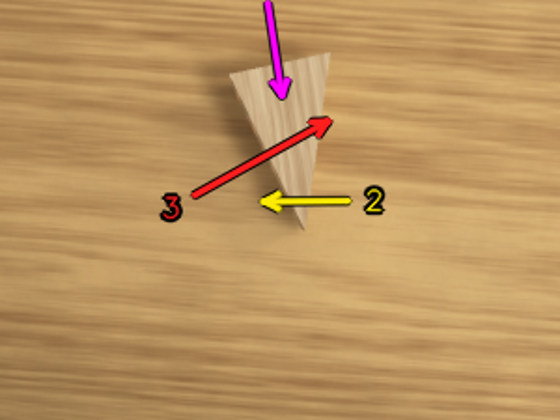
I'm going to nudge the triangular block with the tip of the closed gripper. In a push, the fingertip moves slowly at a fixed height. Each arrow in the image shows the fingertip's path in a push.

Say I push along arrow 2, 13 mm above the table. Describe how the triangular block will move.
It slides, and turns clockwise by about 35° (seen from above).
